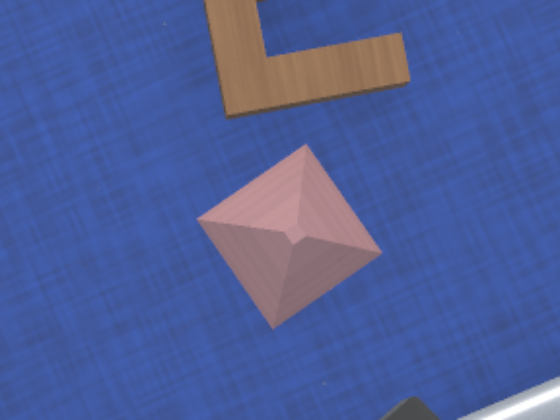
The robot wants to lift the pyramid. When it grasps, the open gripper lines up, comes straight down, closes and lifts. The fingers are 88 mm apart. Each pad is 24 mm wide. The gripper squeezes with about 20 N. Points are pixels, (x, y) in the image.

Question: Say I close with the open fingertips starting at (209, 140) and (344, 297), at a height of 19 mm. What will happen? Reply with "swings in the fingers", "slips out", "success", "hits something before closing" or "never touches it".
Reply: slips out
